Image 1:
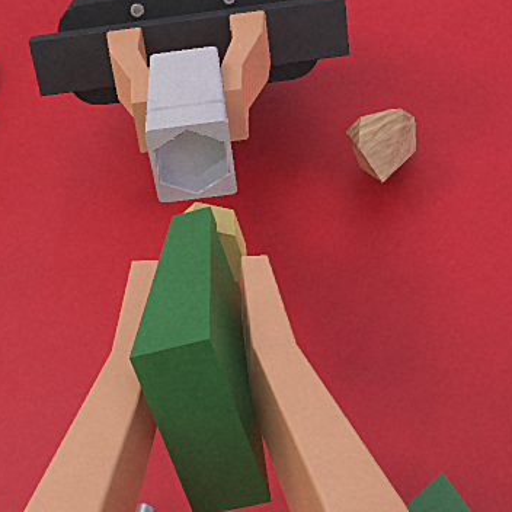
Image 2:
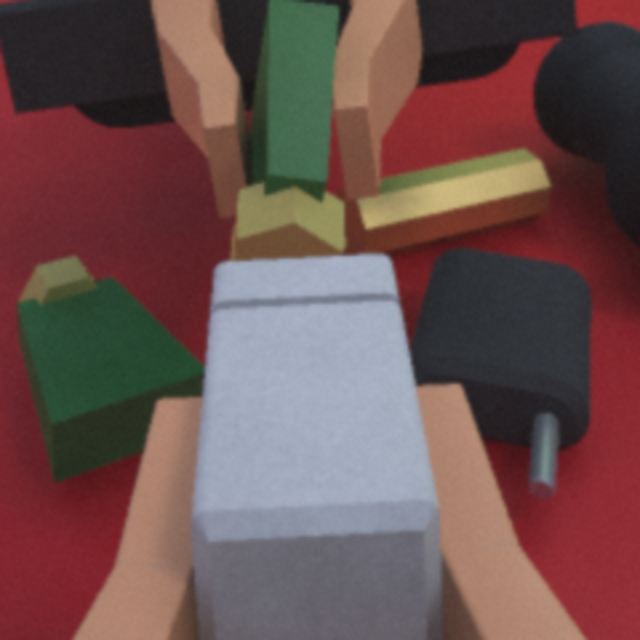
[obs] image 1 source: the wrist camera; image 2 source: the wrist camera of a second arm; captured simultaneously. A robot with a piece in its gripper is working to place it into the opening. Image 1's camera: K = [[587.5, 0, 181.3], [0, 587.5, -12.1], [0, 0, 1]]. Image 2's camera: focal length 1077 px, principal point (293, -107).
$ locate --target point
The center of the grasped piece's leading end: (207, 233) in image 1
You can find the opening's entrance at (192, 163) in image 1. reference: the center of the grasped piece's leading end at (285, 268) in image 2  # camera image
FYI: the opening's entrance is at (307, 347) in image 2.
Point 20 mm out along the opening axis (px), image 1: (195, 225)
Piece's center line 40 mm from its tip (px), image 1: (202, 396)
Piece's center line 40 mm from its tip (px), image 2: (291, 92)
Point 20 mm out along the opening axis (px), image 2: (302, 252)
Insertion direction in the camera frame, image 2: [0.02, 0.23, -0.97]
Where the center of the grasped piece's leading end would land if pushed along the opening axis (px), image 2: (288, 366)
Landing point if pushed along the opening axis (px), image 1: (202, 169)
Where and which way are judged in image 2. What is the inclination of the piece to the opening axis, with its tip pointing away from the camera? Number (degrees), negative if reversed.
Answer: 12
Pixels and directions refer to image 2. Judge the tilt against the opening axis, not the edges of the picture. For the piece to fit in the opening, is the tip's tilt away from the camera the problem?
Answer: Yes
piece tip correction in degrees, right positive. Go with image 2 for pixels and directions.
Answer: 2
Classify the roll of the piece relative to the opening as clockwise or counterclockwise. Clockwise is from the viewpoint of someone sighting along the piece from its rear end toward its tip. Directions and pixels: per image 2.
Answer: Counterclockwise
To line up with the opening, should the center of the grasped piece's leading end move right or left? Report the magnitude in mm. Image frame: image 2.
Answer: Right, 2.3 mm
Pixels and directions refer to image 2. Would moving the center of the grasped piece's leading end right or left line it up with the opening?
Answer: Right
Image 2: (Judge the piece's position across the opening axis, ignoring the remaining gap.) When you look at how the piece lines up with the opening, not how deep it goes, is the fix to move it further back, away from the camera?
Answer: No
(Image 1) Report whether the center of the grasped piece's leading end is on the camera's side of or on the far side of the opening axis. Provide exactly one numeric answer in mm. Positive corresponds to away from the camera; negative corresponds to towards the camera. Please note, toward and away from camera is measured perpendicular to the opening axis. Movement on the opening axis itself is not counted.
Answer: 2.3
